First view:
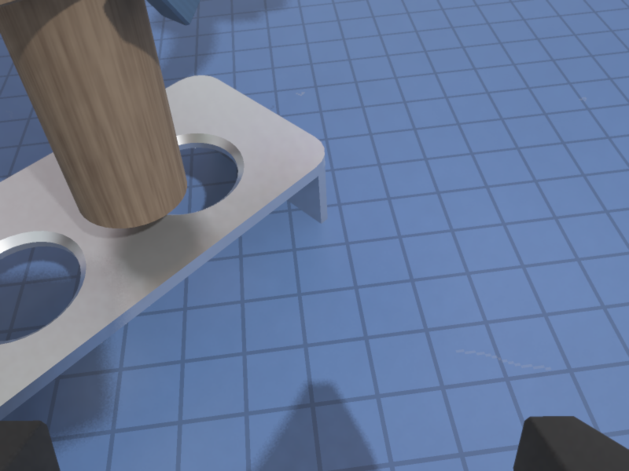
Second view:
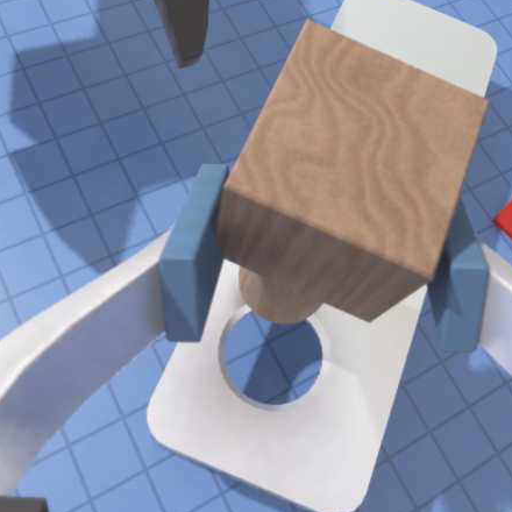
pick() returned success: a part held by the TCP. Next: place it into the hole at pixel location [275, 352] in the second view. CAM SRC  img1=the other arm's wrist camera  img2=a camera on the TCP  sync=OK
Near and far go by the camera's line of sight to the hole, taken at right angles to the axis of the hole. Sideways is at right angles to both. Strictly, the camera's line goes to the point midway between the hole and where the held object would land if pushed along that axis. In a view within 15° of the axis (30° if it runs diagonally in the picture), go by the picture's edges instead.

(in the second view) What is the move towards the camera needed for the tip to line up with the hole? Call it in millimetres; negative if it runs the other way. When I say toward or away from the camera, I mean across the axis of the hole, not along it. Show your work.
The second view: tip at (284, 278), hole at (275, 352)
The first view: tip at (133, 190), hole at (185, 171)
Let g be the gap along the axis, d the offset away from the second view's camera, and s the offset to the right in the second view
s ≈ -7.3 mm
In the second view it looks 19.0 mm out along the axis: 0.27 g + 0.96 d + 0.07 s = 19.0
In the first view it looks -1.0 mm out along the axis: 0.75 g - 0.24 d + 0.62 s = -1.0
Solving: g = 10.3 mm, d = 17.4 mm
Answer: +17.4

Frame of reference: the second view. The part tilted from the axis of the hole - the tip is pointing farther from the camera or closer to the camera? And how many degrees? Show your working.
If it were straight, the part would be seen about 21° from end-on
It's seen about 16° from end-on
Its top leans 21 - 16 = 5° closer to the camera, so its tip points farther from the camera
Answer: 5° farther
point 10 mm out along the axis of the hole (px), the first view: (177, 144)
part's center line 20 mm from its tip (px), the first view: (109, 121)
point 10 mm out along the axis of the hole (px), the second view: (280, 343)
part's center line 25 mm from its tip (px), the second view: (298, 254)
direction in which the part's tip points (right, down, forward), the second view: [-0.18, 0.37, 0.91]
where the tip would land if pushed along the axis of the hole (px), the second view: (278, 289)
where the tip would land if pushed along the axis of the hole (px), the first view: (145, 218)

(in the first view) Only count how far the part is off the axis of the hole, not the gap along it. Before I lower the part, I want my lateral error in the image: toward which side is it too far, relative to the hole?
The left.

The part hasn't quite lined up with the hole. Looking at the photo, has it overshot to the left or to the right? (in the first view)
It has overshot to the left.

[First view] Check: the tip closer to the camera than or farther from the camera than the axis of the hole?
closer

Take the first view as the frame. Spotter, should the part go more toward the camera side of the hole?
No
